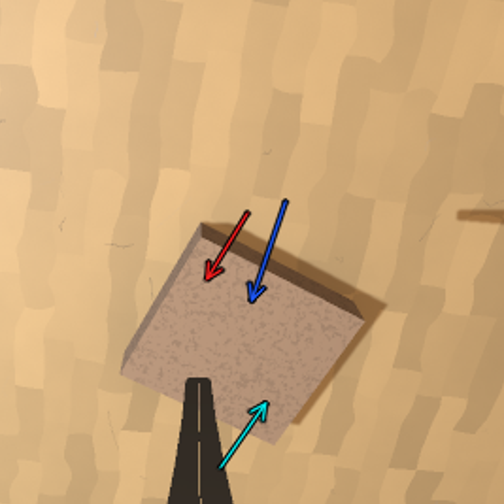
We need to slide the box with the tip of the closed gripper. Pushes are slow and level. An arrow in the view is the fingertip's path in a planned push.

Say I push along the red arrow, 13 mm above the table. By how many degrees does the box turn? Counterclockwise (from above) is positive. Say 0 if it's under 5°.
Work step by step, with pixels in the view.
The push goes from [247, 213] to [207, 278].
In the view, it goes mostly down.
The center of mass is at [238, 337].
The push's line passes left of the center of mass.
Pushing down, left of the center of mass, turns it counterclockwise.
Answer: 15
